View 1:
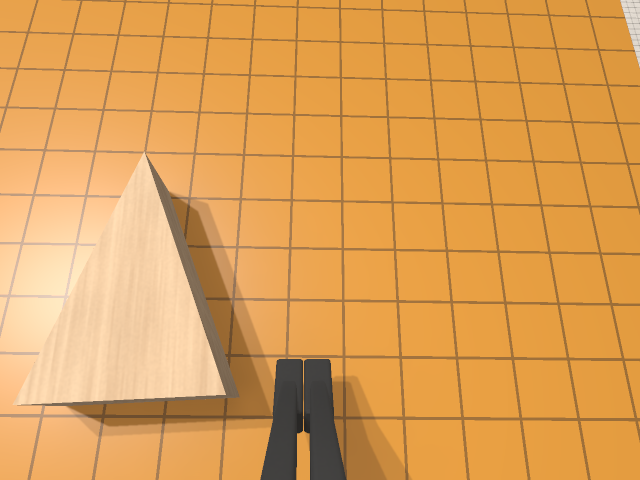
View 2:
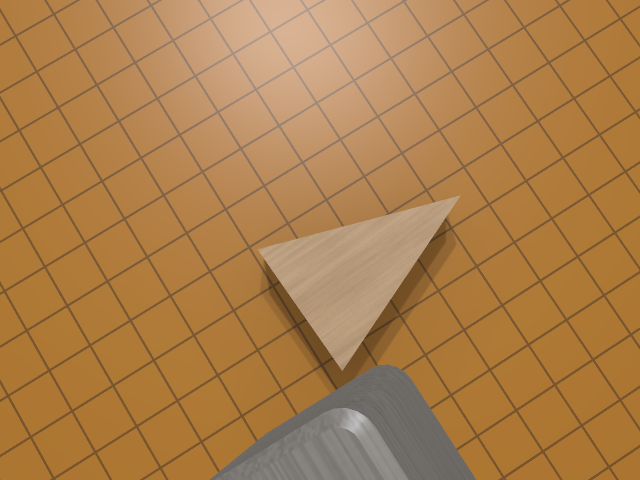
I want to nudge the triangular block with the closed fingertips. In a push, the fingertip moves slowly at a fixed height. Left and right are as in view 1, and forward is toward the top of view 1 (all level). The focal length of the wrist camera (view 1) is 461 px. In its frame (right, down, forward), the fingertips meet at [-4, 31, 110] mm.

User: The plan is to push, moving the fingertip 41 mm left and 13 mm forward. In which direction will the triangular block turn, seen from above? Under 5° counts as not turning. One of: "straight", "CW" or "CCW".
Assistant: CW

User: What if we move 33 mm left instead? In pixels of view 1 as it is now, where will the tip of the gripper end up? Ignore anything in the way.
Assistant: [165, 368]

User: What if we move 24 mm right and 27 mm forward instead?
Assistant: [397, 262]
